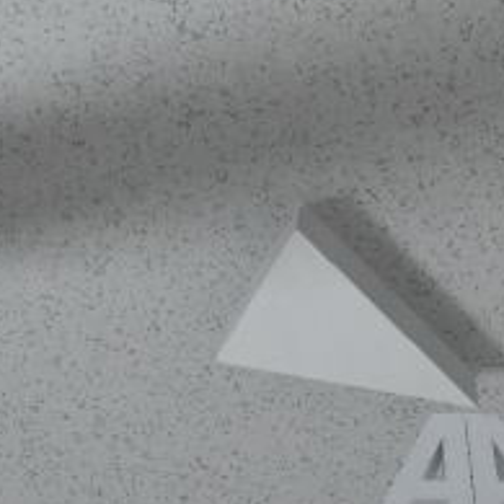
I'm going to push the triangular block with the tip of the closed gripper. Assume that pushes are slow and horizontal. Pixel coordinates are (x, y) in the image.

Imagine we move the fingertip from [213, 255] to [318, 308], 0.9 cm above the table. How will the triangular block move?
It slides along with almost no turn.
